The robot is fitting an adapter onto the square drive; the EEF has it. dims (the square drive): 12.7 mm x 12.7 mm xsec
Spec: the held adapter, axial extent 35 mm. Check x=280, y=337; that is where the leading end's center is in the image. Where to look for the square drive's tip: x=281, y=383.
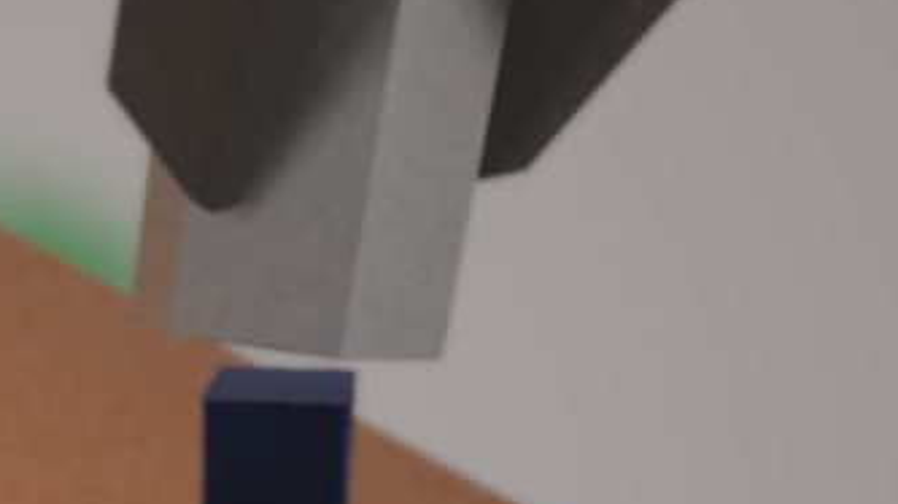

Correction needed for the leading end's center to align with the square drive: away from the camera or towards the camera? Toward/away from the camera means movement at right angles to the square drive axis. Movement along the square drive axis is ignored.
away

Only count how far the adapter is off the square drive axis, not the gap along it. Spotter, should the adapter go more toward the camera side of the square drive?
No

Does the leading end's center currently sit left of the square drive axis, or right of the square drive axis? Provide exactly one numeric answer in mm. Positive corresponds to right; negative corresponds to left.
0

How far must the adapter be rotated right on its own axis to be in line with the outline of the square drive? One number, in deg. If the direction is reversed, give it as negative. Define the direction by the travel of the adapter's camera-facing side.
-24

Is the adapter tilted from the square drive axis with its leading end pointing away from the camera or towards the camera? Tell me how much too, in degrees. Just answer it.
towards, 7 deg

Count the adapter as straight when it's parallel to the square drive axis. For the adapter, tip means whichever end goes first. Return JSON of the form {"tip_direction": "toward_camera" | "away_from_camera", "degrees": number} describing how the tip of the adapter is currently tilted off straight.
{"tip_direction": "toward_camera", "degrees": 7}

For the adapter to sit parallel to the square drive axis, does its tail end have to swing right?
no

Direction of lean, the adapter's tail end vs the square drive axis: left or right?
right
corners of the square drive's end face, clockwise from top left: x=220, y=365, x=357, y=368, x=351, y=404, x=200, y=399
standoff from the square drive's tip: 6 mm
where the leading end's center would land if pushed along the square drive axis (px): x=278, y=408
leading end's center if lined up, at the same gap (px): x=283, y=316
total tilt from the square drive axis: 10 deg
